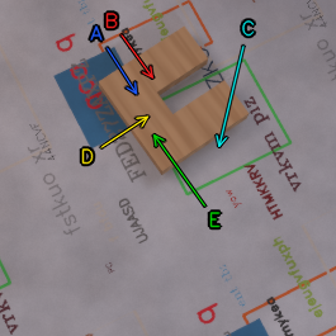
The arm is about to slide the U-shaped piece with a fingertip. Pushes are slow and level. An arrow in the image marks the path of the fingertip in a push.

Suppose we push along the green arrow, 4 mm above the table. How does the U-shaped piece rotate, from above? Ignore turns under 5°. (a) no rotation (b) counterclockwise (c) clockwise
c

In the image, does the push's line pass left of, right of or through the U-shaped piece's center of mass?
Left of it

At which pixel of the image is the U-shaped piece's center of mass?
[170, 102]

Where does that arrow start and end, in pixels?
From [204, 205] to [154, 135]
